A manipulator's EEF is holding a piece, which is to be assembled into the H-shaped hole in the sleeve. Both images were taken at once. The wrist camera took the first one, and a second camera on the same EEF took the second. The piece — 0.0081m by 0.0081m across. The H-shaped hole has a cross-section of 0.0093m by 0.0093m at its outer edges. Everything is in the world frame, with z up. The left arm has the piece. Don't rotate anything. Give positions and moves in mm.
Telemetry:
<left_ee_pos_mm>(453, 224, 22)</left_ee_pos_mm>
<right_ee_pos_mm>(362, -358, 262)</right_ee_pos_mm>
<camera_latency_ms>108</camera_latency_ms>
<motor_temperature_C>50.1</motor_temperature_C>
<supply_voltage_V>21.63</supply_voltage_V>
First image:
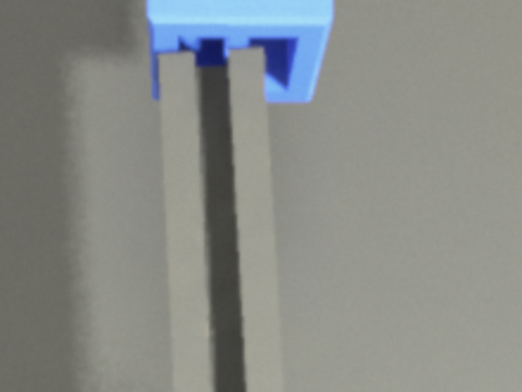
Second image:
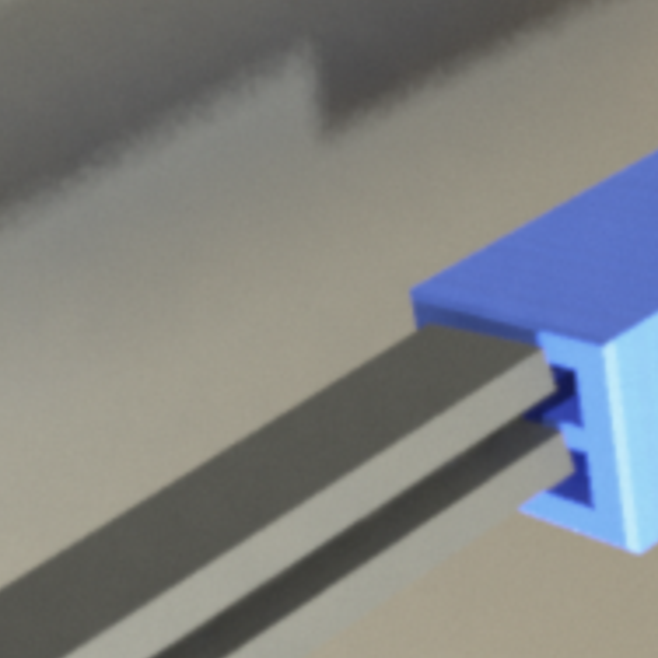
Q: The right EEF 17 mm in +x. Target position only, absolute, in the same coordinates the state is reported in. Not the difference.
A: (379, -358, 262)

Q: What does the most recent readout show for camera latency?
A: 108 ms
